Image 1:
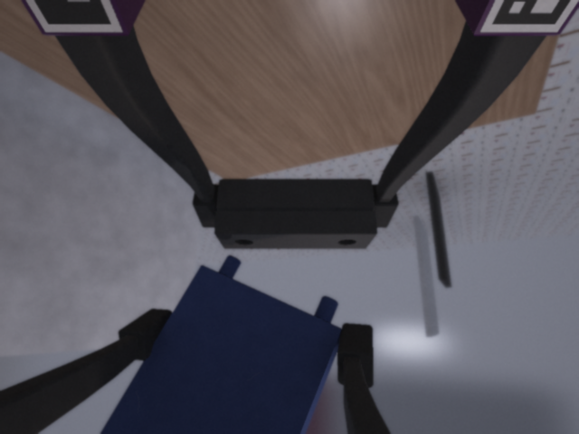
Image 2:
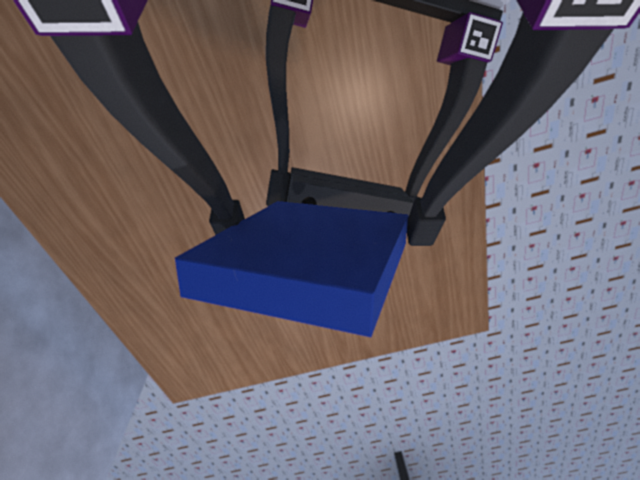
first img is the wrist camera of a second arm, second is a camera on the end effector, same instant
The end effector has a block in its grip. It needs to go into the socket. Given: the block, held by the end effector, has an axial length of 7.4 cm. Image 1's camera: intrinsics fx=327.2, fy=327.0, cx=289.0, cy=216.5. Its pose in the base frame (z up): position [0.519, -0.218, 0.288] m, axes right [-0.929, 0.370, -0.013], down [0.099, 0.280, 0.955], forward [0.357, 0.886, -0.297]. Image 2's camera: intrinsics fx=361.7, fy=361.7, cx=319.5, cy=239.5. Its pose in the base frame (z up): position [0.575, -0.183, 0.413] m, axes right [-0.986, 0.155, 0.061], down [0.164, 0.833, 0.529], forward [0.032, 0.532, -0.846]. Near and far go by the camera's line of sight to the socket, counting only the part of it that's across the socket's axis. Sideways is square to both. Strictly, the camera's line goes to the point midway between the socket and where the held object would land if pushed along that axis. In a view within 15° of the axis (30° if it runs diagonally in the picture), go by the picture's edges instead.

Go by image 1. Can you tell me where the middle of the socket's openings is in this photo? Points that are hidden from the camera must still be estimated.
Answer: (295, 242)
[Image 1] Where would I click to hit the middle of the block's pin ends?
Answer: (280, 277)
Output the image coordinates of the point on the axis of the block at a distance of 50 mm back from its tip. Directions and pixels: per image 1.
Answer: (209, 419)
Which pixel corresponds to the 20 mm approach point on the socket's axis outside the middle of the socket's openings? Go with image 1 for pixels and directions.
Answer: (295, 294)
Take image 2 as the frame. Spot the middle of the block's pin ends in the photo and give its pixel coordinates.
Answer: (344, 216)
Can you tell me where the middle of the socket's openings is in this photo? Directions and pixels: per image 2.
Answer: (350, 210)
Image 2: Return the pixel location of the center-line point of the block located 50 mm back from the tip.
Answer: (301, 259)
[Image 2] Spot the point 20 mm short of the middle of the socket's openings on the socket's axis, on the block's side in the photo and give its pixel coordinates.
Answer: (358, 228)
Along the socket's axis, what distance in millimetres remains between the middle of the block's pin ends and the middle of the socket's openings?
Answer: 14.3 mm
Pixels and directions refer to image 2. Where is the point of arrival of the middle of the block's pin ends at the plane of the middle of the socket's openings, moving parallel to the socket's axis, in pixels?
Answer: (339, 204)
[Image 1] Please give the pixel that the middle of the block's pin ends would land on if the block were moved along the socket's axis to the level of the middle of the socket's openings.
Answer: (280, 240)
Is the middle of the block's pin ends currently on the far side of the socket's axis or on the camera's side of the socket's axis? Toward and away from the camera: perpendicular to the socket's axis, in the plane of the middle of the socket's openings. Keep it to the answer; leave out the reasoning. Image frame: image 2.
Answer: camera's side
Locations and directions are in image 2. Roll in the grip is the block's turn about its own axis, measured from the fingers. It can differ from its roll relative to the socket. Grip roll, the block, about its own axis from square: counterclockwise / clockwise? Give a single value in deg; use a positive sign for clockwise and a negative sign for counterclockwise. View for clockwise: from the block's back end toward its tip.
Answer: 1
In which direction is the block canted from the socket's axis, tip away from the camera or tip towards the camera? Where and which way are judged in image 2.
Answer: away
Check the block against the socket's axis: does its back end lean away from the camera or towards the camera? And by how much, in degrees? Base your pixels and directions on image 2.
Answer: towards, 16 degrees
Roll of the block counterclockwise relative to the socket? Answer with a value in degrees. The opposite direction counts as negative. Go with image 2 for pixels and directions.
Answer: 13
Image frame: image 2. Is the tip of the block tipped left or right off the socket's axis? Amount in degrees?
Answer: right, 20 degrees
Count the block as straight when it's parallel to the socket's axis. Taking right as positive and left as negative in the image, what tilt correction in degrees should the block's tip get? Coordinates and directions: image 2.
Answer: -20°
